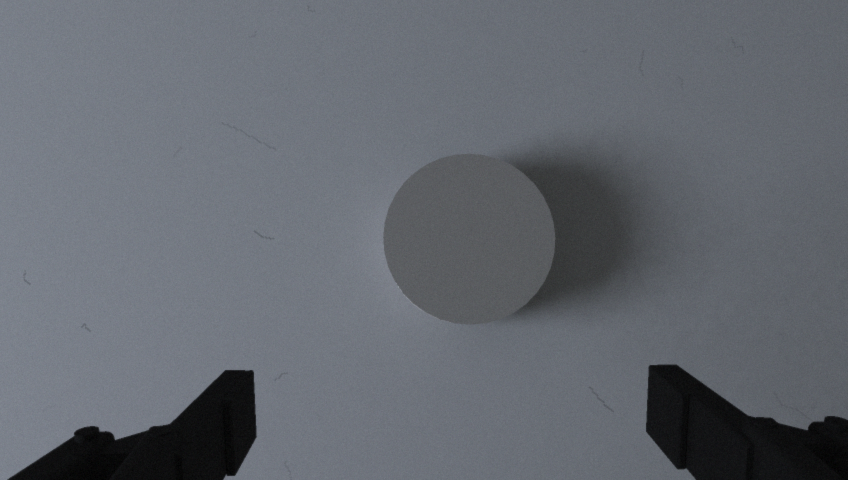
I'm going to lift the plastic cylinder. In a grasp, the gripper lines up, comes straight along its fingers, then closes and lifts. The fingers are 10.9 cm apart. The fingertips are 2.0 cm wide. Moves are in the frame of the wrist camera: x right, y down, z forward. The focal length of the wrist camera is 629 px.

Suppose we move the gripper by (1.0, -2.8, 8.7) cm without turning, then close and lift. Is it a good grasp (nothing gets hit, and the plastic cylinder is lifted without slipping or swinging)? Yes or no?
Yes

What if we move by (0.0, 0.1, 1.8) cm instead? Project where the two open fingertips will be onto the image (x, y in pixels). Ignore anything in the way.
(271, 391) and (625, 386)

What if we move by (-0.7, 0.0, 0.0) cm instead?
(232, 403) and (623, 398)

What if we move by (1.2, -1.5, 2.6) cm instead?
(314, 336) and (654, 332)

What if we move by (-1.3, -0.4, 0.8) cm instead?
(218, 384) and (593, 379)

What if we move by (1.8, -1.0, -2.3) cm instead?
(305, 387) and (753, 381)

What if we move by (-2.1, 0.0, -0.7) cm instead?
(169, 410) and (577, 405)

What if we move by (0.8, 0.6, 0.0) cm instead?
(284, 424) and (675, 419)
